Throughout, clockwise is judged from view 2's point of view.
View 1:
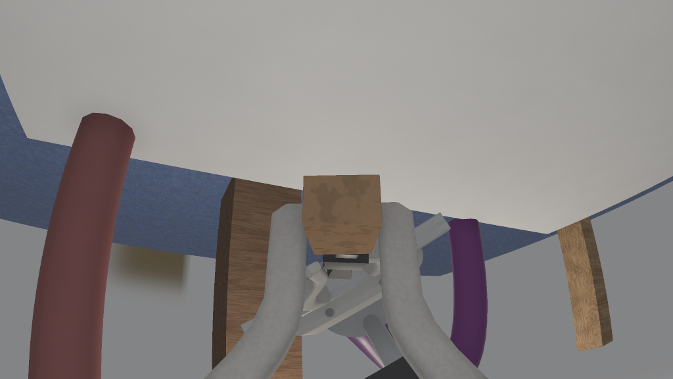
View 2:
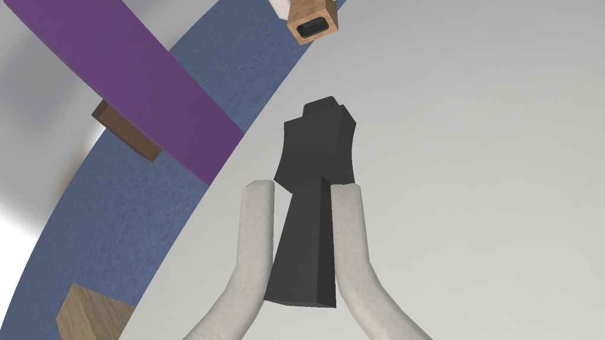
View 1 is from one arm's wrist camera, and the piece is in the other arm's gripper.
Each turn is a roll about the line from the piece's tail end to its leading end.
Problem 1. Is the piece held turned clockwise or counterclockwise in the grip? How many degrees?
31° counterclockwise
